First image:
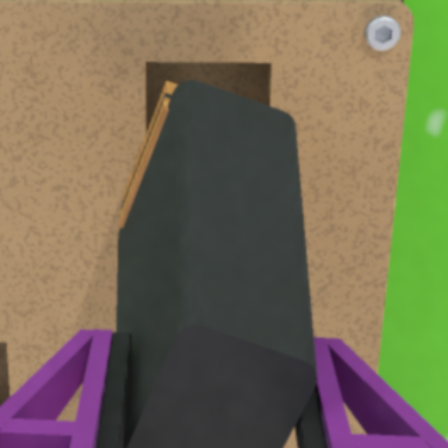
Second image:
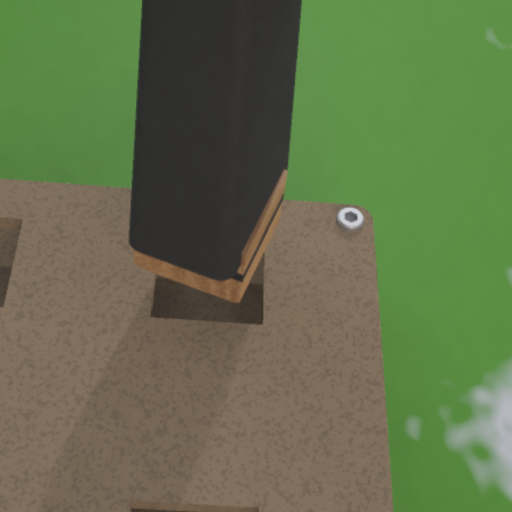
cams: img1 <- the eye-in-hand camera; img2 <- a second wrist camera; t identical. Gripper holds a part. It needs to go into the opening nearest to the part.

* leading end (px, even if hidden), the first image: (203, 150)
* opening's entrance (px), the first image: (207, 121)
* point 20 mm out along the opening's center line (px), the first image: (208, 163)
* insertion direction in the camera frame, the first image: [0.09, -0.37, 0.93]
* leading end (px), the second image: (207, 251)
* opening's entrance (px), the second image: (209, 275)
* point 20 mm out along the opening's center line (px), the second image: (214, 213)
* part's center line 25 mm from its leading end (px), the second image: (214, 163)
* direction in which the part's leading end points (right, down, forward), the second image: [-0.08, 0.55, 0.83]
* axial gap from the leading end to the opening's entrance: 10.2 mm
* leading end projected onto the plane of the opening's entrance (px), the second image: (205, 281)
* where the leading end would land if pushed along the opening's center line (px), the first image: (202, 129)
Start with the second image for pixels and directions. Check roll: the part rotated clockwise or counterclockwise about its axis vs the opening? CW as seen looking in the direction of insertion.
clockwise
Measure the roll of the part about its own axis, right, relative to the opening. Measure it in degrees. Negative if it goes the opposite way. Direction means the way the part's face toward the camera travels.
-20
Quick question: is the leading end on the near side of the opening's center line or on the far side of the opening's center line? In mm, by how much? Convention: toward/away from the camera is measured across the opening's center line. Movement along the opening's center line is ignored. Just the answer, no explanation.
1.7 mm to the near side
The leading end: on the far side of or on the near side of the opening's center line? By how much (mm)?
1.7 mm to the near side
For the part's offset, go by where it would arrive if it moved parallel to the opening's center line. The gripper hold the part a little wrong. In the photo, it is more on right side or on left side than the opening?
Left side
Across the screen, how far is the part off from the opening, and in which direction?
0.7 mm to the left
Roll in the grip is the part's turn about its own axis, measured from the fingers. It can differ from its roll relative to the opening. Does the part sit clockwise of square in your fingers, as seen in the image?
Yes
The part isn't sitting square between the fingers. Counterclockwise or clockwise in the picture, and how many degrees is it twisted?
Clockwise, 20°
